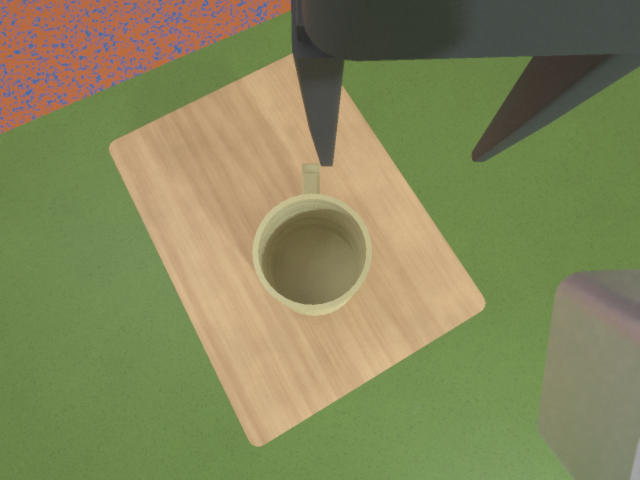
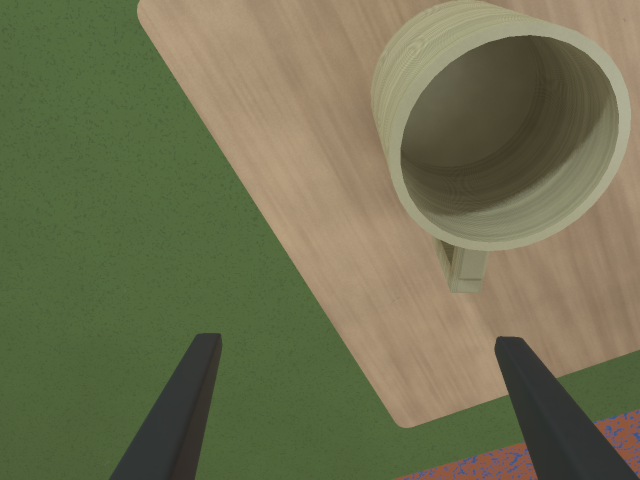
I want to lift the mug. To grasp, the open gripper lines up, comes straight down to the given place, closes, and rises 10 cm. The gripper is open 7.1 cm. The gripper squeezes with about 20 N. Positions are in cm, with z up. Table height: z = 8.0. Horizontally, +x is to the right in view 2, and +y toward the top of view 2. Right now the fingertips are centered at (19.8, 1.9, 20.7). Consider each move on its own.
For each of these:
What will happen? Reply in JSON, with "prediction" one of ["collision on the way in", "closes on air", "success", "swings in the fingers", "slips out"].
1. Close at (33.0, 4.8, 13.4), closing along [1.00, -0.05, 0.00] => {"prediction": "closes on air"}
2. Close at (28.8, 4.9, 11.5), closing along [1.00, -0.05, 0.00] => {"prediction": "success"}
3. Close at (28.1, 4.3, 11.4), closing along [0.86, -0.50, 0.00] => {"prediction": "success"}
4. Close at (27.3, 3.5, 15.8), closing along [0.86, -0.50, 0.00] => {"prediction": "closes on air"}
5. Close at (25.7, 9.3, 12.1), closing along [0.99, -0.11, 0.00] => {"prediction": "slips out"}
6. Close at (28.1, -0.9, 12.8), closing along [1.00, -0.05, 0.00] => {"prediction": "collision on the way in"}
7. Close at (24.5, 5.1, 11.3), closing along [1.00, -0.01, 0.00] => {"prediction": "collision on the way in"}
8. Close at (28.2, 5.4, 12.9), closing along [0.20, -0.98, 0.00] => {"prediction": "slips out"}
